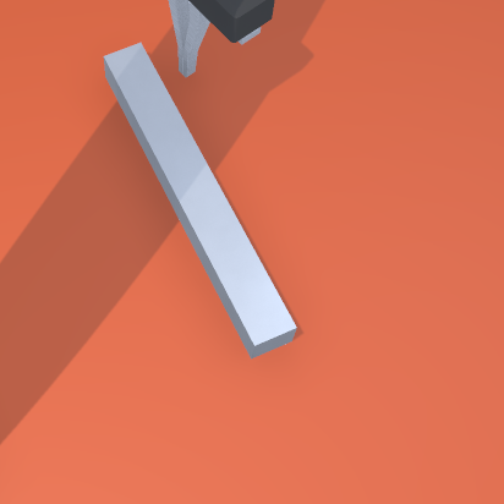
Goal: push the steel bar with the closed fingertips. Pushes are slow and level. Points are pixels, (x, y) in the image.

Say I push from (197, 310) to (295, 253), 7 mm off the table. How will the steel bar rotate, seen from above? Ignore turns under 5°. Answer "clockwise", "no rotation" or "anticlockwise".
anticlockwise

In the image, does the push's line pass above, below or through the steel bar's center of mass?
Below it

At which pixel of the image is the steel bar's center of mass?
(192, 191)
